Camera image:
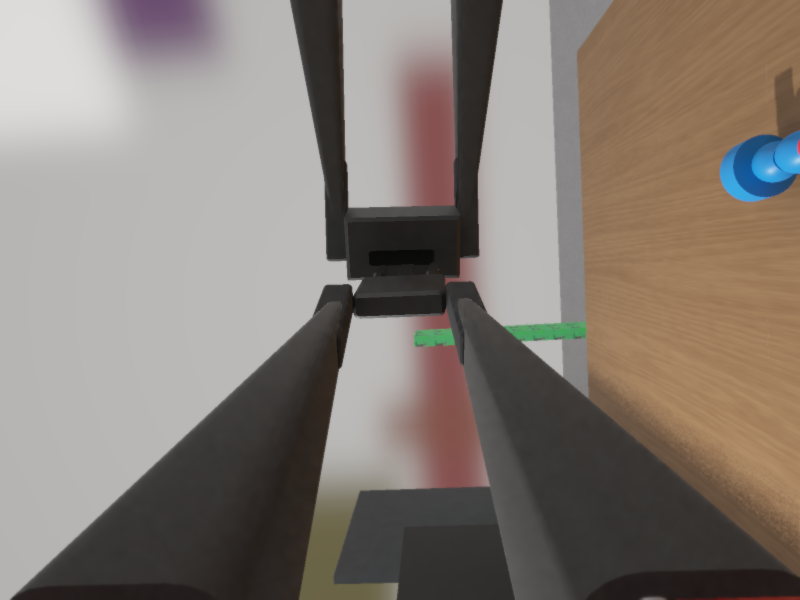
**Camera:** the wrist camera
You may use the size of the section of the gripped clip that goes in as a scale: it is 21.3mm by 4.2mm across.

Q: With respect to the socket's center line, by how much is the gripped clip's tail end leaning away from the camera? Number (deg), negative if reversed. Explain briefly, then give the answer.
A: Leading end at [408, 270]
30 mm back along its center line: [400, 296]
If it were straight, that would be at [410, 299]
The difference has a component of 3.8 px closer to the camera
At about 3.32 px/mm, that's 3.8 / 3.32 = 1.1 mm
Its tail end leans asin(1.1 / 30) = 2° that way, so its leading end points farther from the camera
Answer: -2
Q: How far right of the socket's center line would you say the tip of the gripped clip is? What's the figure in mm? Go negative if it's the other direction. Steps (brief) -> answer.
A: Leading end at [408, 270], socket at [401, 257]
Gap along the axis ≈ 3.7 mm
Pushed straight in, it lands at [408, 267]
Its miss has a component of 5.8 px right
Scale that way ≈ 2.92 px/mm
Offset = 5.8 / 2.92 = 2.0 mm
Answer: 2.0
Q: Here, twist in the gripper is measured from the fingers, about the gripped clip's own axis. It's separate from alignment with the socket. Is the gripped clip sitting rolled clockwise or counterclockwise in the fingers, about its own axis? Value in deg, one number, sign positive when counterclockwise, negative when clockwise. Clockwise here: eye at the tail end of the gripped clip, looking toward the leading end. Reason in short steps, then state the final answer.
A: Across its leading end, its midline runs from [380, 271] to [436, 268]
Square in the fingers, that would run from [380, 270] to [436, 270]
So it's rolled about 3° counterclockwise
Answer: 3
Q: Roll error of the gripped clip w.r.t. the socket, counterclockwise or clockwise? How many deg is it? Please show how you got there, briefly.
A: Across its leading end, its midline runs from [380, 271] to [436, 268]
Matched to the socket, that would run from [380, 270] to [436, 270]
So it's rolled about 3° counterclockwise
Answer: Counterclockwise, 3°
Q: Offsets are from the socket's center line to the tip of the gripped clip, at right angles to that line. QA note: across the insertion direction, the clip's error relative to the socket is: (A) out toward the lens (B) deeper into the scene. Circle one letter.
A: B
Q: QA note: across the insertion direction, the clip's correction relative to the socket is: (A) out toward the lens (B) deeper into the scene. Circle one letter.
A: A
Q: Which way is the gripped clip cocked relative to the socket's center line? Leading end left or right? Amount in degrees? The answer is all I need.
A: Right, 5°
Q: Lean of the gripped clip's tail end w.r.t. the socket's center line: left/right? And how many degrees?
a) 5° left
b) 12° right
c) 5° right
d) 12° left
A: a
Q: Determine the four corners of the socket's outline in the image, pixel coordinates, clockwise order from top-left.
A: [368, 250], [434, 249], [434, 264], [369, 266]
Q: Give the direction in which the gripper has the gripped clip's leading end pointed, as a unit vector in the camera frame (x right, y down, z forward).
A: [0.09, -0.30, 0.95]
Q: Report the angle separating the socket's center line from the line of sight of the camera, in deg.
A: 15°
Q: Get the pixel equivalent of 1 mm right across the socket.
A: 2.9
